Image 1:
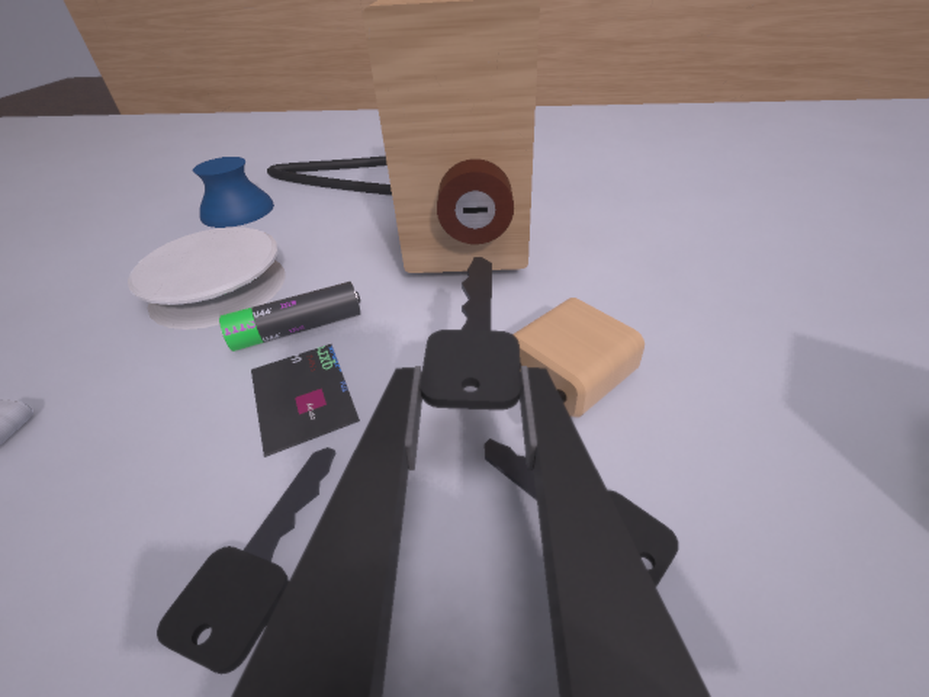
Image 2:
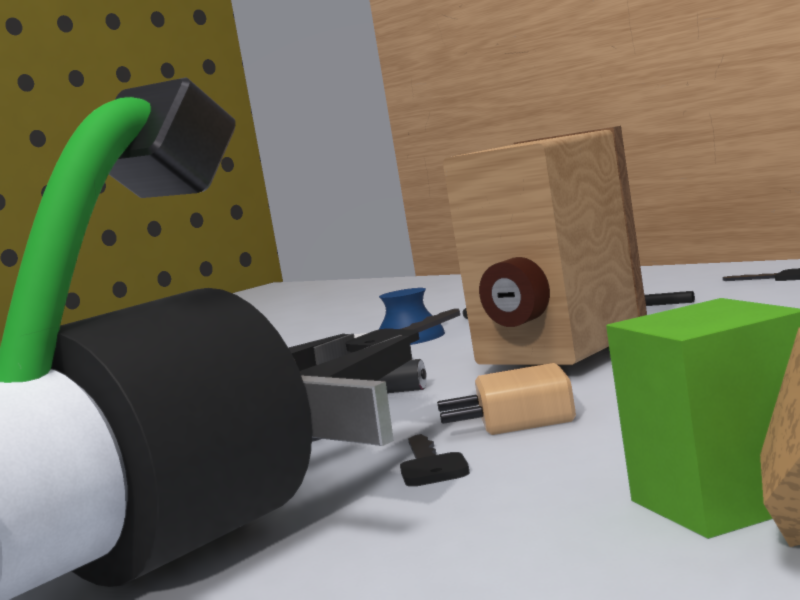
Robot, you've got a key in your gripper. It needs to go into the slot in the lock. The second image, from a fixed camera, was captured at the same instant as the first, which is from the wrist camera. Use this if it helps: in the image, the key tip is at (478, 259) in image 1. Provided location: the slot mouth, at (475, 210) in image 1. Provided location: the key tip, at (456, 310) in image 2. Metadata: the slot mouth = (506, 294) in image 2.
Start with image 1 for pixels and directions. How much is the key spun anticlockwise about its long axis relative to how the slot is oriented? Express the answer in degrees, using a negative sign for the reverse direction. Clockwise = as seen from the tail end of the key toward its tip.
-3
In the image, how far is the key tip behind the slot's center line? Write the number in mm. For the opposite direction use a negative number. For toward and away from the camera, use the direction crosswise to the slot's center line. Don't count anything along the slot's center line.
-1.2
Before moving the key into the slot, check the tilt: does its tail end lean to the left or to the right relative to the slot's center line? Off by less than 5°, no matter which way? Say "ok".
ok
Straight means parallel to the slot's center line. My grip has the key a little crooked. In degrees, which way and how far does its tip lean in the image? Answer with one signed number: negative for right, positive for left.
-3°
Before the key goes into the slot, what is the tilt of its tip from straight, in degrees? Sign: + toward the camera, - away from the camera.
+2°
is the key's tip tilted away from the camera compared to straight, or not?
no
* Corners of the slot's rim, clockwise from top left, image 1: (462, 207), (487, 206), (487, 212), (463, 213)
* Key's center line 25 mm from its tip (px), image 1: (474, 313)
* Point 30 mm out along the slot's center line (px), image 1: (476, 252)
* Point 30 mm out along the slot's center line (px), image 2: (464, 310)
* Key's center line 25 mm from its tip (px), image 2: (416, 327)
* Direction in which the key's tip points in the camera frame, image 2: [0.66, -0.24, 0.71]
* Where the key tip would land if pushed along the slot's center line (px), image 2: (506, 292)
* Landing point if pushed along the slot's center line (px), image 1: (476, 207)
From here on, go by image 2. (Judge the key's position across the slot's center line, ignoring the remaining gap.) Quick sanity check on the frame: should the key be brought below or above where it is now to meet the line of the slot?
Below
